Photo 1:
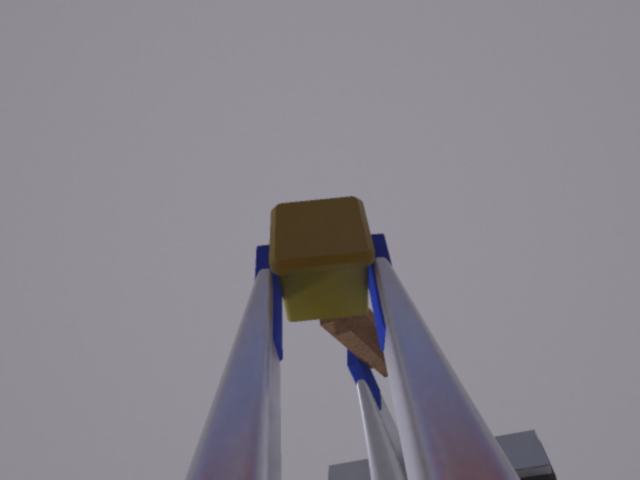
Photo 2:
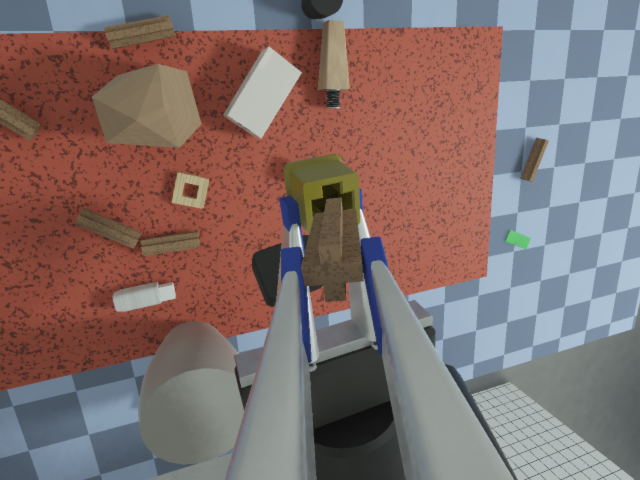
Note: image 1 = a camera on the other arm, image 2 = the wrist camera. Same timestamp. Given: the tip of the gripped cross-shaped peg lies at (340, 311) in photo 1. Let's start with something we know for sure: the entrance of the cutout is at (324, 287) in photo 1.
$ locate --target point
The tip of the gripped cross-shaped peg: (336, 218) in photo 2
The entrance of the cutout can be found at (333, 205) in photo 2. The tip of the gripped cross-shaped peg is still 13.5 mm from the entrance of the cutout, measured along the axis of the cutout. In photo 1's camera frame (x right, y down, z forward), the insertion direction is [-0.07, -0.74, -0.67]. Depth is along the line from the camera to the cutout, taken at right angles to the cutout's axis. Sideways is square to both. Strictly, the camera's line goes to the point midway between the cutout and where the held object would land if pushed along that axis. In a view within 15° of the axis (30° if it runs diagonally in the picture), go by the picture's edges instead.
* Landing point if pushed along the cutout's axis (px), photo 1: (338, 283)
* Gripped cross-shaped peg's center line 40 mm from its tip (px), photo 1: (379, 350)
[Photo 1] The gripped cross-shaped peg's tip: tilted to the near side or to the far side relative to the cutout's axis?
Near side
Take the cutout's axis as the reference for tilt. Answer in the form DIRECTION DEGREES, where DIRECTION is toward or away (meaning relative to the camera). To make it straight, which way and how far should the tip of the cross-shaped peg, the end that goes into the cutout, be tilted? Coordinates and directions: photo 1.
away 12
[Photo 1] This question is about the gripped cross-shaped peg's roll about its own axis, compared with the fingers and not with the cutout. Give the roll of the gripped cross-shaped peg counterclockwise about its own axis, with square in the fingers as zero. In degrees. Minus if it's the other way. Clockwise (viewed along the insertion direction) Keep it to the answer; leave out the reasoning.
0
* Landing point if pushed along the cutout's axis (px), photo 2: (323, 204)
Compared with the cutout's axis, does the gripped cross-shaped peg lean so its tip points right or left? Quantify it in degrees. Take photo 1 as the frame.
Left, 22°
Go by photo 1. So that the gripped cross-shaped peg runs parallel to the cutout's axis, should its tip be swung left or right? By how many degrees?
Right, 22°
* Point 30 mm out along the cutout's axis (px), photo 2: (366, 238)
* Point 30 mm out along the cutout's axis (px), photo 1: (330, 345)
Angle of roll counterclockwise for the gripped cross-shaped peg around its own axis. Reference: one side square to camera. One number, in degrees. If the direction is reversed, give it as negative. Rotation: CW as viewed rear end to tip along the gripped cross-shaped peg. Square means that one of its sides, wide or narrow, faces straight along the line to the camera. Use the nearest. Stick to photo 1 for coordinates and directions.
33
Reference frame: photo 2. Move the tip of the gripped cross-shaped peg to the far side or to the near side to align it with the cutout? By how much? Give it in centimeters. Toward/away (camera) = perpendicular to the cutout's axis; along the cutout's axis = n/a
Far side, 0.34 cm
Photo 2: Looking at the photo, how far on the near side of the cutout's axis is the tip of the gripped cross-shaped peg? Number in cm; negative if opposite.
0.34
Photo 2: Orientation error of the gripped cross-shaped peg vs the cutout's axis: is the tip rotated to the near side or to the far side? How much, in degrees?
Far side, 22°
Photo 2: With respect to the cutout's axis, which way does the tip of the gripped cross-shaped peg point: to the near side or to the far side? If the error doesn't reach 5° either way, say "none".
Far side
